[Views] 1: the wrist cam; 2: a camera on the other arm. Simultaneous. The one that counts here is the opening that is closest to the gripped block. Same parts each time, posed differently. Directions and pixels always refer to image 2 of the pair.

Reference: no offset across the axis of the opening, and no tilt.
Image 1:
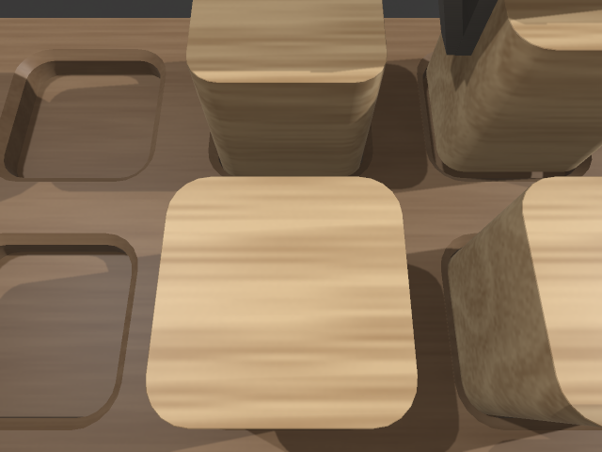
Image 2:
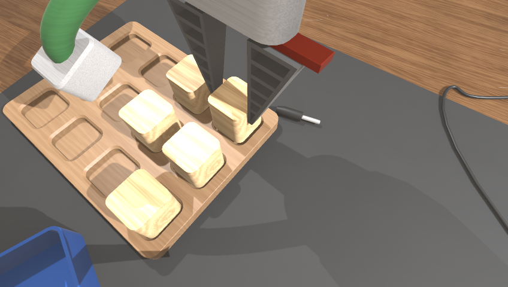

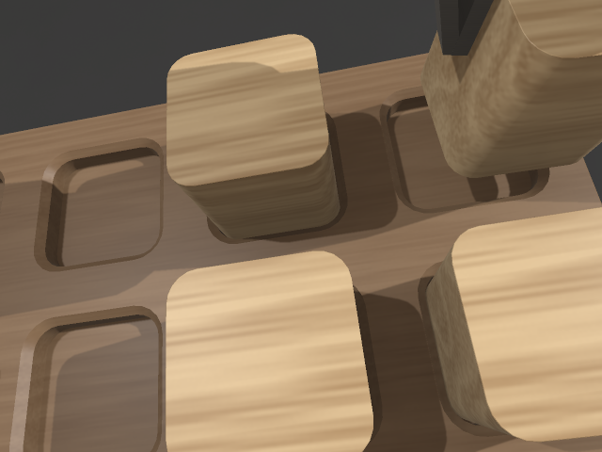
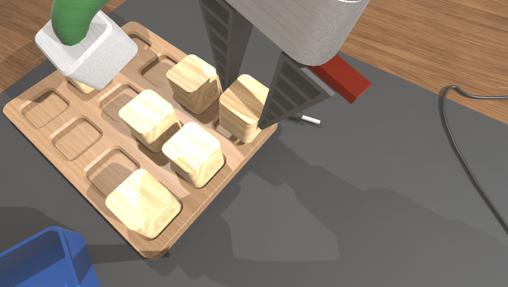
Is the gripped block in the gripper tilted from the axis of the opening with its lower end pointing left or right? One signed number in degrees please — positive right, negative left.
-6

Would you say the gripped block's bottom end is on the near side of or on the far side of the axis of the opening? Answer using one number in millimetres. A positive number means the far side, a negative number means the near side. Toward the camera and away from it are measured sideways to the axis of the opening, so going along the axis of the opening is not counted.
-5

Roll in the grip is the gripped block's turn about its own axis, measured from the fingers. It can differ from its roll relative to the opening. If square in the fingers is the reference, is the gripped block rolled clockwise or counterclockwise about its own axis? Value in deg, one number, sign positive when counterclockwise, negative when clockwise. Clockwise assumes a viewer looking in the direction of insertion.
9
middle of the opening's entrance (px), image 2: (237, 122)
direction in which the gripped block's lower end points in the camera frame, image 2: [-0.11, 0.38, 0.92]
